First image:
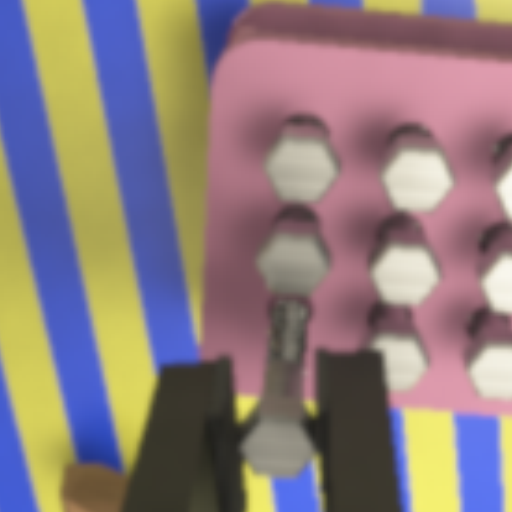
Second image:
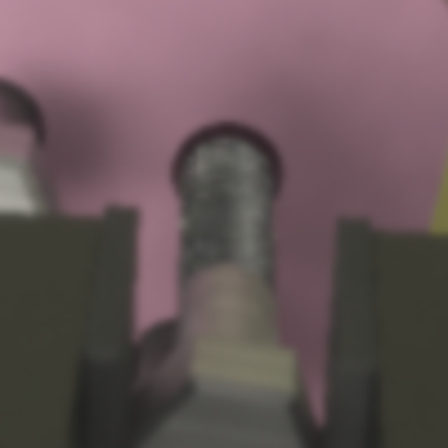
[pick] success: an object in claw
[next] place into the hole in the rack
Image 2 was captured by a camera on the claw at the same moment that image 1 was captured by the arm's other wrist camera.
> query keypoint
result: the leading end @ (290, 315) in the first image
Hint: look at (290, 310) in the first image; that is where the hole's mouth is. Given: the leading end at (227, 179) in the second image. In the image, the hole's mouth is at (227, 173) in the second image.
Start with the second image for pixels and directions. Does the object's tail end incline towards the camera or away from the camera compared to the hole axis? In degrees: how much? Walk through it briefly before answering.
If it were straight, the object would be seen about 24° from end-on
It's seen about 24° from end-on
Its tail end leans 24 - 24 = 0°
Answer: 0 degrees
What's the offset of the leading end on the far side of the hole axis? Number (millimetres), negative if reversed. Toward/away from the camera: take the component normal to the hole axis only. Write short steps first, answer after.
The second image: leading end at (227, 179), hole at (227, 173)
The first image: leading end at (290, 315), hole at (290, 310)
Let g be the gap along the axis, d the offset away from the second image's camera, and s the offset to the right in the second image
s ≈ 0.0 mm
In the second image it looks 0.3 mm out along the axis: 0.4 g + 0.91 d = 0.3
In the first image it looks 0.9 mm out along the axis: 0.45 g - 0.87 d + 0.18 s = 0.9
Solving: g = 1.4 mm, d = -0.3 mm
Answer: -0.3
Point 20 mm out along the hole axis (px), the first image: (284, 374)
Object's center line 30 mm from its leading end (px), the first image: (280, 419)
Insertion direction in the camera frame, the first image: [-0.02, -0.40, 0.92]
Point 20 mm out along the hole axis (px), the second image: (225, 311)
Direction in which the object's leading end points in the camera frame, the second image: [-0.06, -0.33, 0.94]
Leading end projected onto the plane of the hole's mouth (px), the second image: (227, 170)
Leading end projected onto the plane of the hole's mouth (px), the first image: (290, 311)
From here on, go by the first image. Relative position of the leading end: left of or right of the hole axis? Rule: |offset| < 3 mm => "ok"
ok
